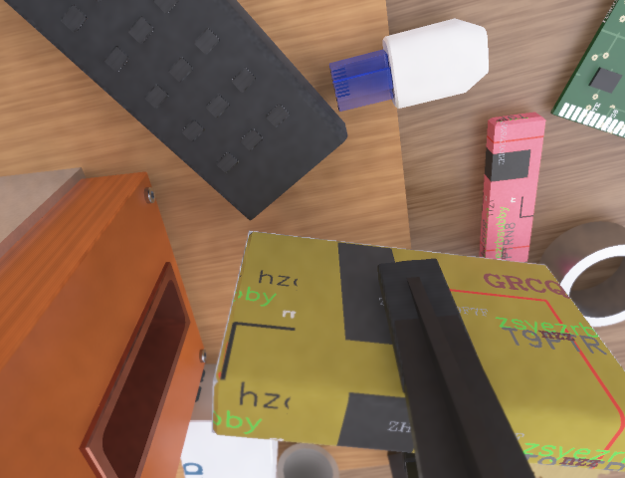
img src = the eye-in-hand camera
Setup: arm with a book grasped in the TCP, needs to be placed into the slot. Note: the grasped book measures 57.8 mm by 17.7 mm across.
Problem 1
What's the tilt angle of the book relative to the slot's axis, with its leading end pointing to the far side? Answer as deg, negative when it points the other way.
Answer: -9.1

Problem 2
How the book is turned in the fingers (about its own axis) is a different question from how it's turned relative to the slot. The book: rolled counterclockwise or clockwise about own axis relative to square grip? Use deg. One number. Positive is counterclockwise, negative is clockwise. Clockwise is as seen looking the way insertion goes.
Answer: -0.1

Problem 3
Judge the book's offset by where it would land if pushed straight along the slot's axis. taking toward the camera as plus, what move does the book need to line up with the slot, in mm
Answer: -11.2 mm

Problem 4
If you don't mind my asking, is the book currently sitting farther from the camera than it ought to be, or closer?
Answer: closer

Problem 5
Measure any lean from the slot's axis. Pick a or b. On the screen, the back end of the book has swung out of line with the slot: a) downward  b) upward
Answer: a

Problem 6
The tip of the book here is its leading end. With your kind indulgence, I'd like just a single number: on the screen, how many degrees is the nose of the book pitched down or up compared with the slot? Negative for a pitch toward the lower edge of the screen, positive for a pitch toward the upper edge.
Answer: +10.8°
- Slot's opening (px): [153, 367]
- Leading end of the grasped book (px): [233, 315]
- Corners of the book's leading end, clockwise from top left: [248, 231], [245, 274], [211, 434], [212, 383]
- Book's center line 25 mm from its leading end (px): [331, 325]
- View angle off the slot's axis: 67.2 degrees
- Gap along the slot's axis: 2.56 cm
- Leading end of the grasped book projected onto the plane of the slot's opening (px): [134, 324]
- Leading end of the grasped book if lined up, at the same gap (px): [245, 359]
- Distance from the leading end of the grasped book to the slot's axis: 1.61 cm
